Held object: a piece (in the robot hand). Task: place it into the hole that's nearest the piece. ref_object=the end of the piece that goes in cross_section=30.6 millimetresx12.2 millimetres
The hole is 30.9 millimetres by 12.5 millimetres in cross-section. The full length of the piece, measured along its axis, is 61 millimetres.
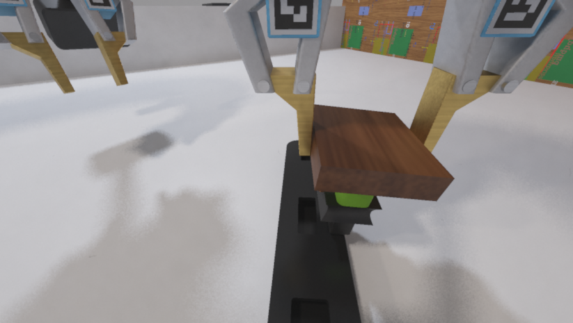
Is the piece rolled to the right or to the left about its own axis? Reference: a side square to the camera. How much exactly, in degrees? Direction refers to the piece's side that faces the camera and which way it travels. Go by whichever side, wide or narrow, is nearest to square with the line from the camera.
24.8 degrees right
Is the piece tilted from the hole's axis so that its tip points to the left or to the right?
Left
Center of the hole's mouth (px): (307, 214)
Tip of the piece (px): (335, 214)
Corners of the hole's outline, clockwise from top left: (298, 197), (315, 197), (318, 234), (297, 233)
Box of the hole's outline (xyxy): [297, 197, 318, 234]
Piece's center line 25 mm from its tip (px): (345, 187)
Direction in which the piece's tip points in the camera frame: [-0.10, 0.78, 0.61]
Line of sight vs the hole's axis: 40.5 degrees
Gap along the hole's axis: 2 mm
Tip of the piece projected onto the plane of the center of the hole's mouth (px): (335, 216)
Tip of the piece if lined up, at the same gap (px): (307, 212)
